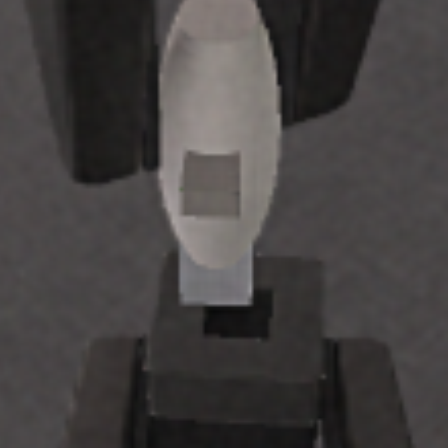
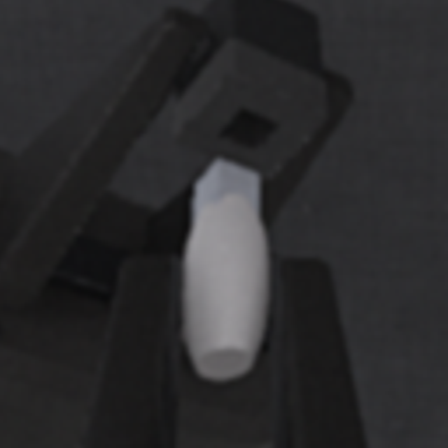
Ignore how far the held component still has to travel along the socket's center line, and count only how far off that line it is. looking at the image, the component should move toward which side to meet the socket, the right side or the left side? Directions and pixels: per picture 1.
the right side

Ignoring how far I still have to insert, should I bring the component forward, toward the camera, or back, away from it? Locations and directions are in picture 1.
I should bring it back.

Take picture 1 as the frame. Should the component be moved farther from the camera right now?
Yes

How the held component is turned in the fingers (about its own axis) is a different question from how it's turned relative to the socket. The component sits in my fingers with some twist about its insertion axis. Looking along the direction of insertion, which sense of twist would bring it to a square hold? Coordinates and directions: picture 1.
Counterclockwise

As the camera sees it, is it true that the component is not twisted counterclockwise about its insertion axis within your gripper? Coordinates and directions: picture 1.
Yes
